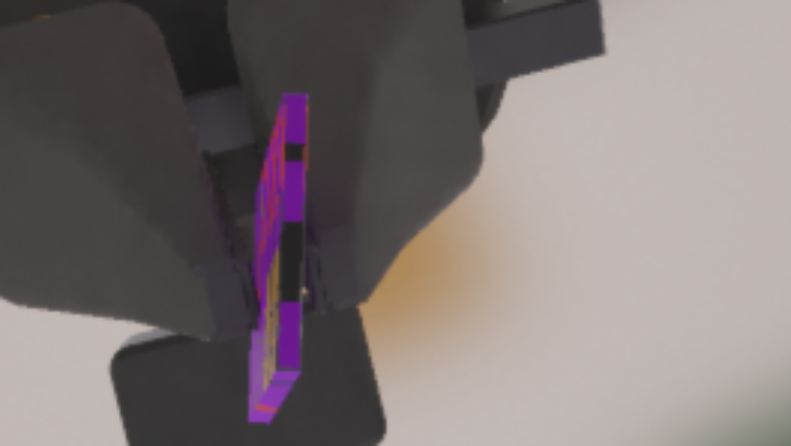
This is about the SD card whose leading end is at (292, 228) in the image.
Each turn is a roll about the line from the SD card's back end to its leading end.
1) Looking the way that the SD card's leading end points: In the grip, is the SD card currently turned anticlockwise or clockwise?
Anticlockwise
